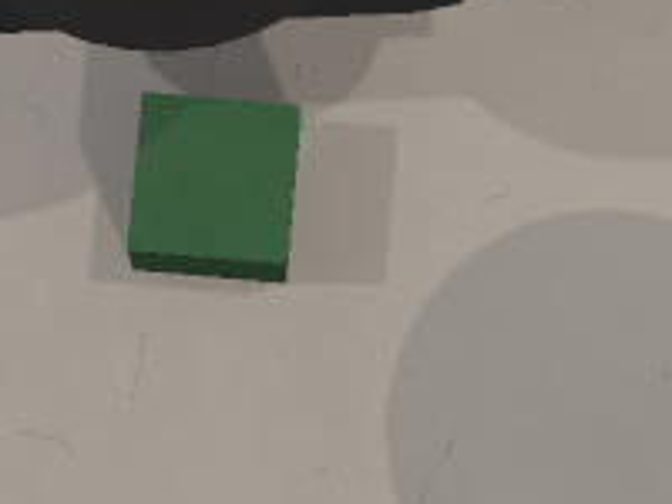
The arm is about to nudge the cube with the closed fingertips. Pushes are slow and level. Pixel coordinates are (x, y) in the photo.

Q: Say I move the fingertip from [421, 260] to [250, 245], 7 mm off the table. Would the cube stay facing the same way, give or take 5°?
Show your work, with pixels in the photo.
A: In the photo, it goes mostly left.
The center of mass is at [215, 189]. Projected to the push's height, it's at [216, 194].
The push's line passes below the center of mass.
Pushing left, below the center of mass, turns it clockwise.
Answer: No.
